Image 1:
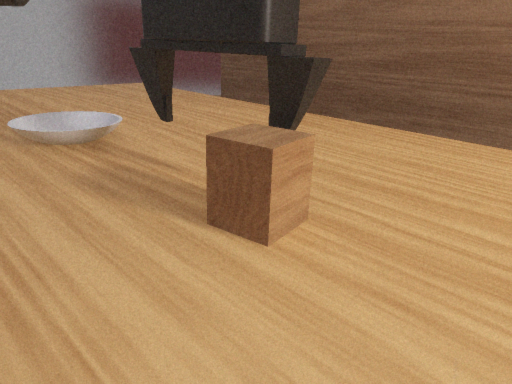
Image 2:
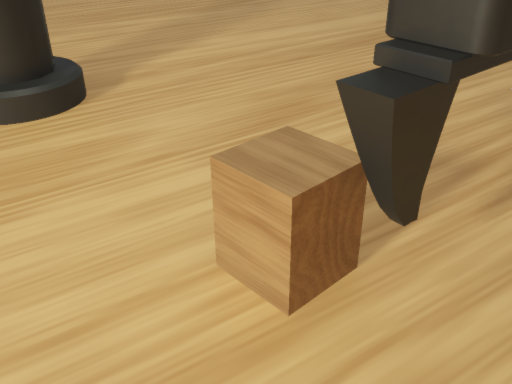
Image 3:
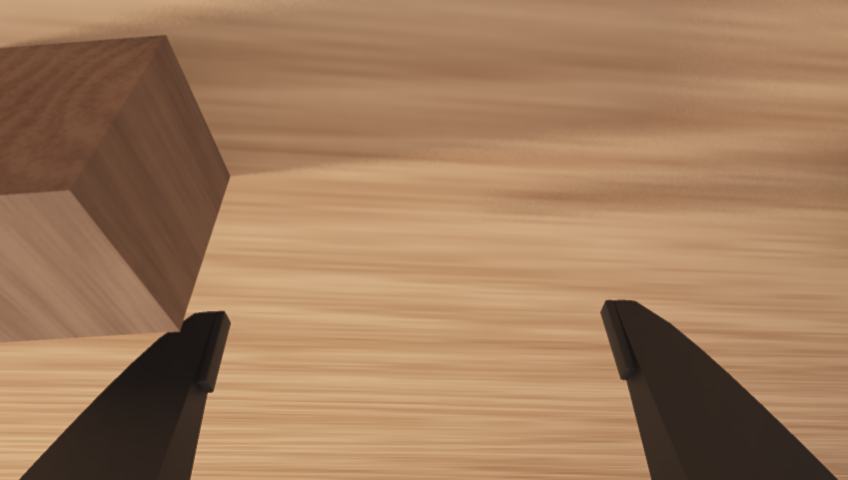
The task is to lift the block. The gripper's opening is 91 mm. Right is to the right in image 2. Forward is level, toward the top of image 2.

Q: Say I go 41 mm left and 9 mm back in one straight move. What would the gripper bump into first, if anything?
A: The block
